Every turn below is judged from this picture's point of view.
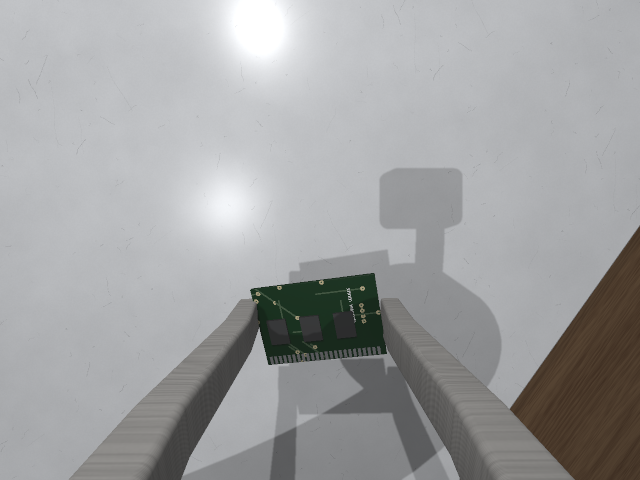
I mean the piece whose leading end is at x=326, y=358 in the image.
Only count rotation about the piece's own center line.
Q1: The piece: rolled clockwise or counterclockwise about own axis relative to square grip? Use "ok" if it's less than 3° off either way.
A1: Clockwise
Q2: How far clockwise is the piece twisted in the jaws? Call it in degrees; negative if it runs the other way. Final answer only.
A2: +7.1
